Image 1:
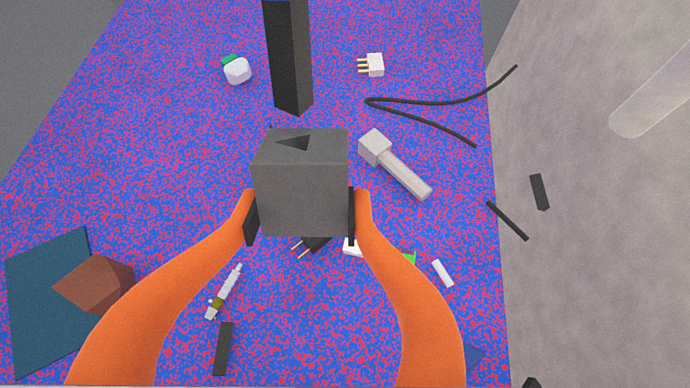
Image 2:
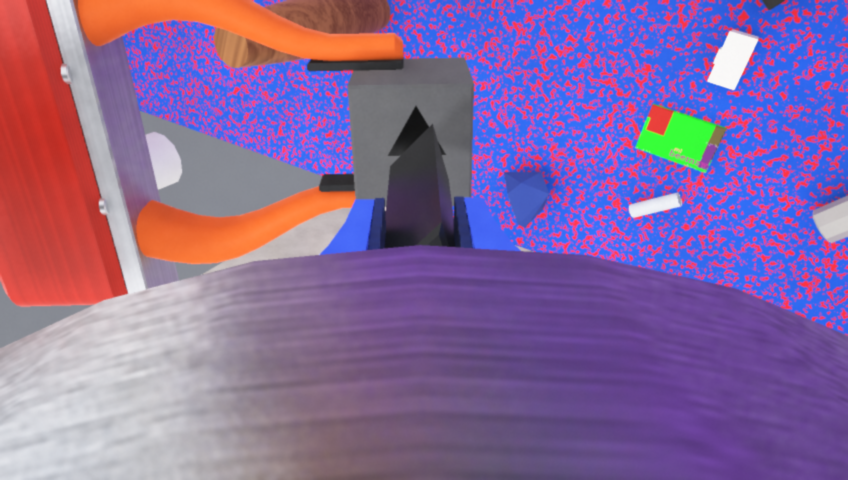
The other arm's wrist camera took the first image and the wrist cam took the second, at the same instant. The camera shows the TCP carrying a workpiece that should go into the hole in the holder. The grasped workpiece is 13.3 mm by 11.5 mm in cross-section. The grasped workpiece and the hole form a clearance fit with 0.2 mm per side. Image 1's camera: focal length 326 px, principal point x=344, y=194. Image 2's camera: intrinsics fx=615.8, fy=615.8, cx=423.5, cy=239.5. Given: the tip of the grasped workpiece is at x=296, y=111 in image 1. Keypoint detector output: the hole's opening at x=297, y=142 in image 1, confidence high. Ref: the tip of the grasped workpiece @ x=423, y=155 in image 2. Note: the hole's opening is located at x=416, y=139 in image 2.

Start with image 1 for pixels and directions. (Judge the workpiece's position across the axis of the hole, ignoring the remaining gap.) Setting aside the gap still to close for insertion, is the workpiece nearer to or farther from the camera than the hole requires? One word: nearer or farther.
farther
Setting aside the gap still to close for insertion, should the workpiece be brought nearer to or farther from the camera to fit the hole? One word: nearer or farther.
nearer
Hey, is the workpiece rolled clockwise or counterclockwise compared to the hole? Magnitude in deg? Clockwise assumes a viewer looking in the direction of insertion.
14.9° clockwise
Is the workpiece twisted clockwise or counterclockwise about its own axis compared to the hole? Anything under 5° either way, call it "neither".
clockwise
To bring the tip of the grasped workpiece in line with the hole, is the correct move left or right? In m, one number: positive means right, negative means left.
-0.0006
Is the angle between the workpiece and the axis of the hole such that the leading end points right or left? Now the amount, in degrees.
0.0°
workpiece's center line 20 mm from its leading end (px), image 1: x=290, y=45
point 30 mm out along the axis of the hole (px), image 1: x=288, y=47
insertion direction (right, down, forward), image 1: [0.00, 0.84, 0.55]
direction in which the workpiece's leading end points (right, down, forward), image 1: [0.00, 0.84, 0.55]
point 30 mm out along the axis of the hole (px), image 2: x=417, y=189
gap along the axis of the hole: 0.0103 m
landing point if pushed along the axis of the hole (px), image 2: x=423, y=140
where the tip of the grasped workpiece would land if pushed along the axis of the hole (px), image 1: x=298, y=140
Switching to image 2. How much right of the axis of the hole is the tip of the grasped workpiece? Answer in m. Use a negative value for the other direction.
+0.0015
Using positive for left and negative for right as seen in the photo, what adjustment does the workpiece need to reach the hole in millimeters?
+1.5 mm
